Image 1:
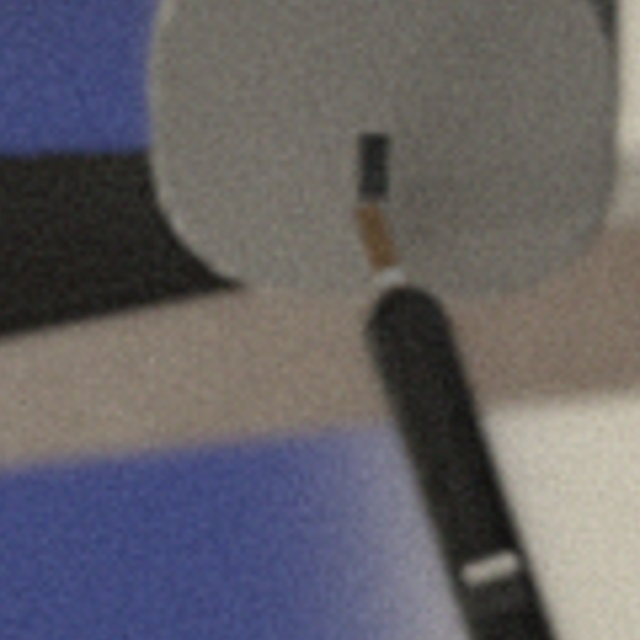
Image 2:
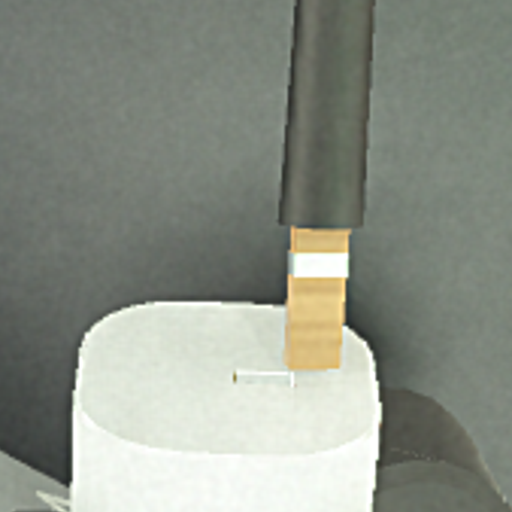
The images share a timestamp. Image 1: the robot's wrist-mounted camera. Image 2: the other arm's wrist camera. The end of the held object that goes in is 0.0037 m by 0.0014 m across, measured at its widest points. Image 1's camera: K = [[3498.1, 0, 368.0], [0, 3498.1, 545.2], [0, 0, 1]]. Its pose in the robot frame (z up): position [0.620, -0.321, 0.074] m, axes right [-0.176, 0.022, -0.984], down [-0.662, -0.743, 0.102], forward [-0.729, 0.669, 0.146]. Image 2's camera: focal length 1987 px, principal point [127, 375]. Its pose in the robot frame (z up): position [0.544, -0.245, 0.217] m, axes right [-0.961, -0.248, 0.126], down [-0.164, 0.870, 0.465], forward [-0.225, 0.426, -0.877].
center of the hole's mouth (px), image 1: [374, 169]
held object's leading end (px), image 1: [373, 233]
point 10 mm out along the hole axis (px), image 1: [364, 271]
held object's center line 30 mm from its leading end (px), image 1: [491, 577]
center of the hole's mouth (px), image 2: [263, 377]
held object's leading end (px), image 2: [311, 367]
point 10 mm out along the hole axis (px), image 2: [273, 243]
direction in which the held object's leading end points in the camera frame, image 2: [-0.04, 0.97, 0.25]
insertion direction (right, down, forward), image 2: [-0.03, 0.89, 0.46]
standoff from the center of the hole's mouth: 1 mm
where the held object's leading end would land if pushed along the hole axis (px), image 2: [310, 379]
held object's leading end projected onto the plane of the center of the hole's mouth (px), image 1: [374, 224]
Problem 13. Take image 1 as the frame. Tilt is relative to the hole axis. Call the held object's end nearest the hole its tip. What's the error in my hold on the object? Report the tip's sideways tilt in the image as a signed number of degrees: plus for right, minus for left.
-13°
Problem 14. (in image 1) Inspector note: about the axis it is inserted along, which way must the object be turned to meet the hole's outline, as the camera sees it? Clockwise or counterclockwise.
clockwise
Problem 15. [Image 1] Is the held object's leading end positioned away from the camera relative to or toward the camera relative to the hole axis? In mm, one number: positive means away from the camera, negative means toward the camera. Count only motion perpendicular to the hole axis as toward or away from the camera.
+3
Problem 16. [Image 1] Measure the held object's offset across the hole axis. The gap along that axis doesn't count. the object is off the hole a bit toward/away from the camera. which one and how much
away, 3 mm
